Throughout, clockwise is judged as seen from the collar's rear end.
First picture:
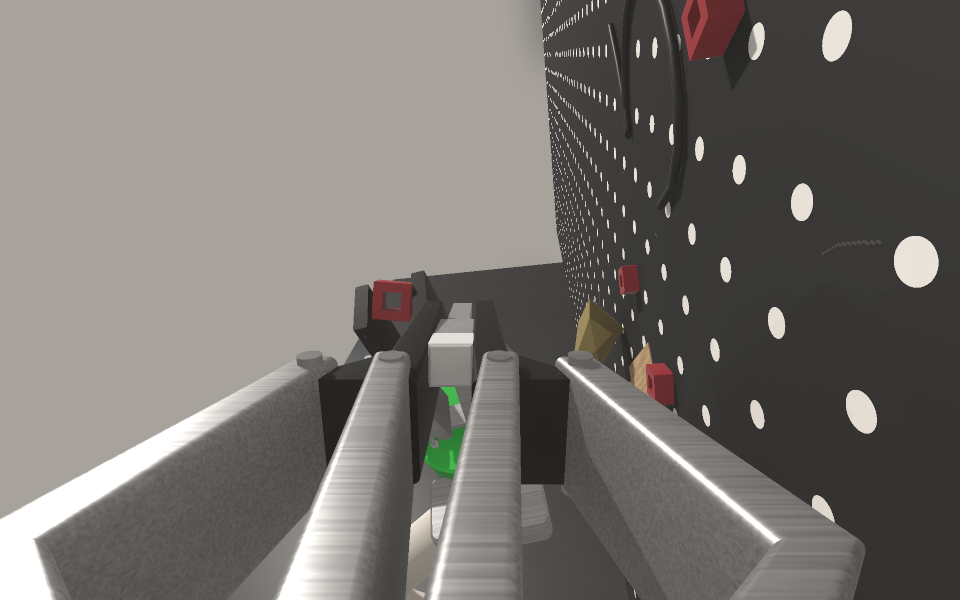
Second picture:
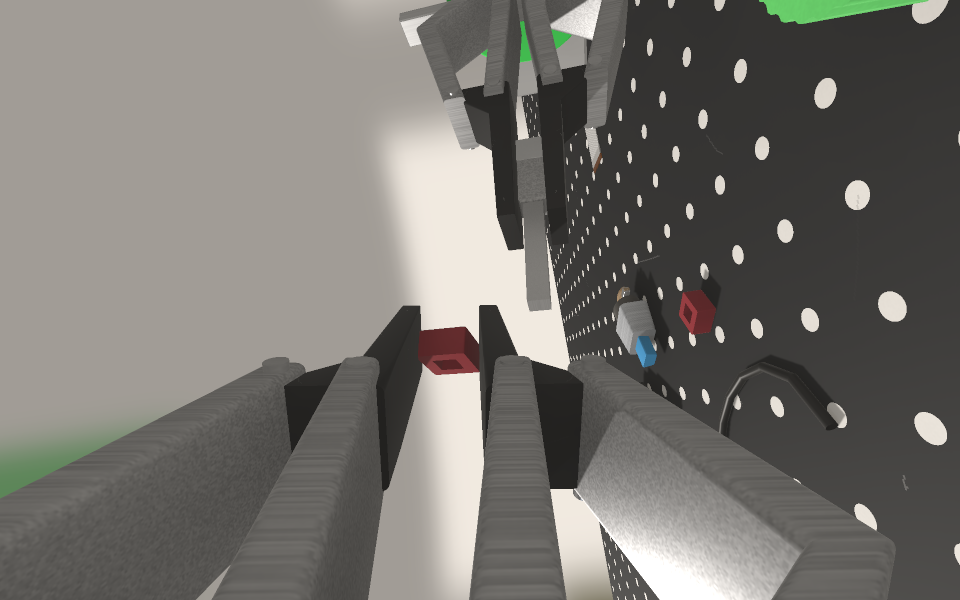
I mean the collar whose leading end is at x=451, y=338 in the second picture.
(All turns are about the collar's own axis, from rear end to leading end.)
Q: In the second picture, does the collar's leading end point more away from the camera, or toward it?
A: Away
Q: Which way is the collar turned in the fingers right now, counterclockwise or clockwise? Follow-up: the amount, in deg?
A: 18.8 degrees counterclockwise
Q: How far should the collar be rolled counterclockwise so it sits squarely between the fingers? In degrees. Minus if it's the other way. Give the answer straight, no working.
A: -18.8
